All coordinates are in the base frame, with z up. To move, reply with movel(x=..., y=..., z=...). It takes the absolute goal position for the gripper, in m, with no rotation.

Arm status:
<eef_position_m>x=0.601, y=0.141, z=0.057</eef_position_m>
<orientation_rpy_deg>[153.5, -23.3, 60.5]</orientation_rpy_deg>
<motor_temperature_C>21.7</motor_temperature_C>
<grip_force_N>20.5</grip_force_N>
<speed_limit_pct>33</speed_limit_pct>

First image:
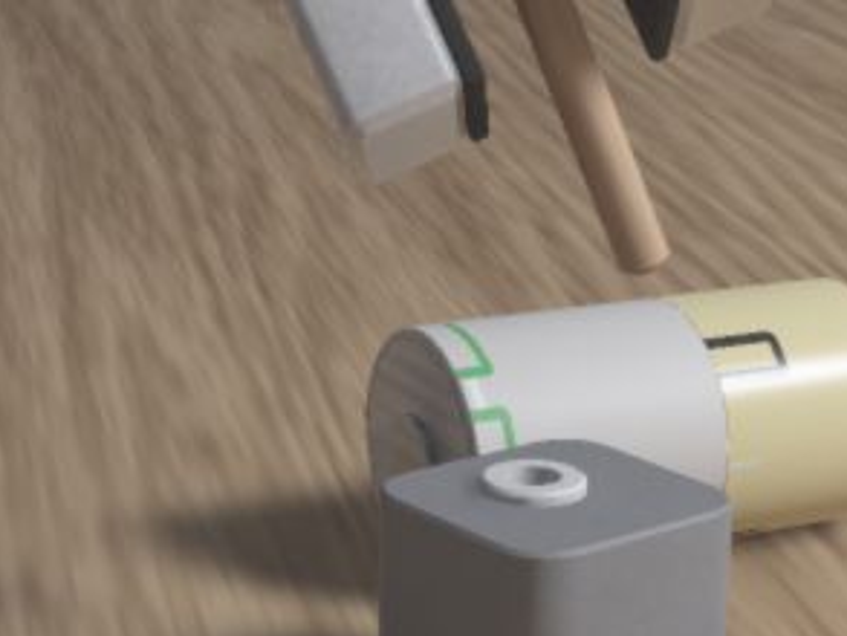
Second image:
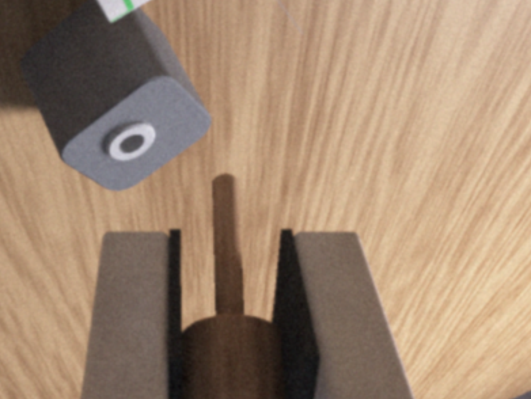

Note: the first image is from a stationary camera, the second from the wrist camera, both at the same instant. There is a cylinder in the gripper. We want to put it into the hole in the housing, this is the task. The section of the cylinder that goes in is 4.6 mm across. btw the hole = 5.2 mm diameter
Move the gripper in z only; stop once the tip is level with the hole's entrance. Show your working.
Now at x=0.601, y=0.141, z=0.057
Move by x=0.000, y=0.000, z=-0.017
x: 0.601 + 0.000 = 0.601
y: 0.141 + 0.000 = 0.141
z: 0.057 - 0.017 = 0.040
Answer: movel(x=0.601, y=0.141, z=0.040)
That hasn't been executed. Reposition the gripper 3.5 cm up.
movel(x=0.601, y=0.141, z=0.092)
